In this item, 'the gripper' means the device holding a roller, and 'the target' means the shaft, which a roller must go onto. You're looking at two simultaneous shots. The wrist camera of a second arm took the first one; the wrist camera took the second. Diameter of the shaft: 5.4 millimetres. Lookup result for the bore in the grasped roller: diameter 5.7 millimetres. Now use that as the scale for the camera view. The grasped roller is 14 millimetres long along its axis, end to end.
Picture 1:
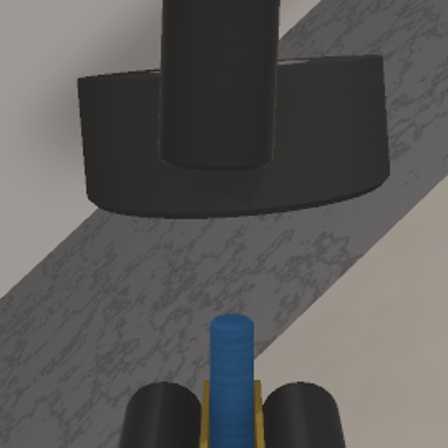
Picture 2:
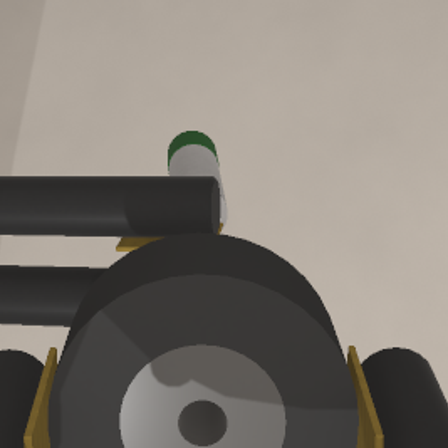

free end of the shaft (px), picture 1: (231, 318)
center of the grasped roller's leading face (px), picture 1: (238, 186)
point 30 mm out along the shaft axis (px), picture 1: (231, 73)
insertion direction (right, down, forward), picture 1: [0.00, 1.00, 0.02]
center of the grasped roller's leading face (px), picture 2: (201, 361)
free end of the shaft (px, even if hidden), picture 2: (208, 293)
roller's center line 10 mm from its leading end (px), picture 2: (202, 402)
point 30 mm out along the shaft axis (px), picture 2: (223, 418)
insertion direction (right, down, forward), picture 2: [-0.03, -0.20, 0.98]
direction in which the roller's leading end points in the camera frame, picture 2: [0.02, -0.13, 0.99]
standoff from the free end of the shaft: 16.5 mm
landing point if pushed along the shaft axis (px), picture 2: (196, 300)
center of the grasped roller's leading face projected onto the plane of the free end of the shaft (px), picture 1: (239, 323)
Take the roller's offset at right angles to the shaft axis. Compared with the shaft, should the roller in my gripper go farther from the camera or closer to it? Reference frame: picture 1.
It should go farther from the camera.
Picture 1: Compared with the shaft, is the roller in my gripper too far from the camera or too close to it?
It's too close to the camera.
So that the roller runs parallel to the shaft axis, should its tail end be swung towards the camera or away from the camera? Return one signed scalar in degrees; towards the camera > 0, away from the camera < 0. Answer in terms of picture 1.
-2
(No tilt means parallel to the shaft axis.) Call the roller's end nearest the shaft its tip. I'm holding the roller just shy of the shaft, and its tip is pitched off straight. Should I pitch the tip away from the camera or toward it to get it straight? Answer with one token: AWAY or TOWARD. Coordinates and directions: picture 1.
TOWARD
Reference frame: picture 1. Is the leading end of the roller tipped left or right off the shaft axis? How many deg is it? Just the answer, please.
right, 4°
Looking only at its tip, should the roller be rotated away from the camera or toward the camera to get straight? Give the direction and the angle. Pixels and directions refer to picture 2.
Toward the camera, 4°
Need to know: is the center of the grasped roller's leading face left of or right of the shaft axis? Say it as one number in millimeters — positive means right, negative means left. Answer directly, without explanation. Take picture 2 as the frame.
-1.9
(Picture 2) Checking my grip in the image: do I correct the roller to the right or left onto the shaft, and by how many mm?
Right, 1.9 mm
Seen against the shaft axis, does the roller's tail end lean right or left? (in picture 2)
left
